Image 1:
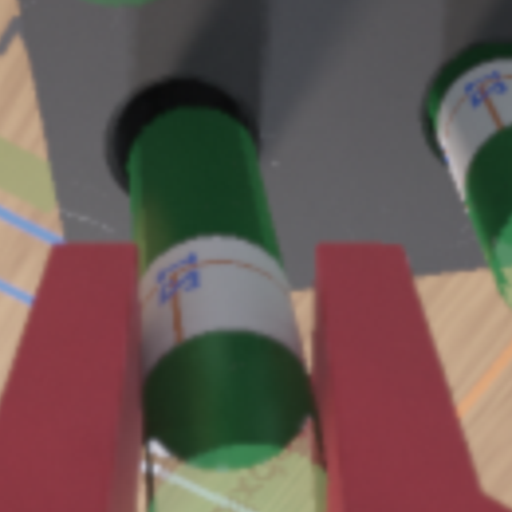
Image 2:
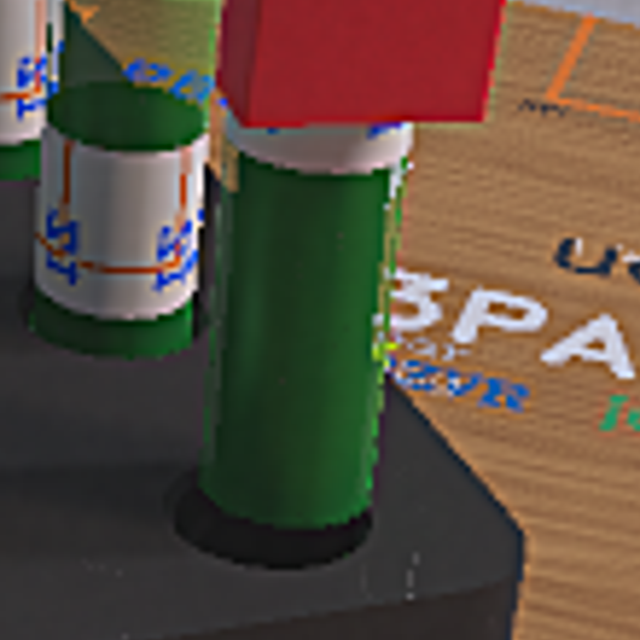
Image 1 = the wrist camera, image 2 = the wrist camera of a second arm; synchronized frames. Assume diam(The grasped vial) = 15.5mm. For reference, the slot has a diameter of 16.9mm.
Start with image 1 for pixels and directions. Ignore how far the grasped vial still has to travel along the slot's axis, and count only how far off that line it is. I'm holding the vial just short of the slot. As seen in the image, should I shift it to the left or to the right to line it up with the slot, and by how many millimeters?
To the left, 1.3 mm
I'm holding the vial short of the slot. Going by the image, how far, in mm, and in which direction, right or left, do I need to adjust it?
1.3 mm, left
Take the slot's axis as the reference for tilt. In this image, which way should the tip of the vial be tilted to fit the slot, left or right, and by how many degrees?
Right, 3 degrees
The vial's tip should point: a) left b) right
b
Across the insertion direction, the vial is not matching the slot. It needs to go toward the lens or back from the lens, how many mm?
Toward the lens, 1.9 mm.
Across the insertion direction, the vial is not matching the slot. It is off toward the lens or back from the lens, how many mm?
Back from the lens, 1.9 mm.
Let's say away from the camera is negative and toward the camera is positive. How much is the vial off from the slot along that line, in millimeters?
-1.9 mm
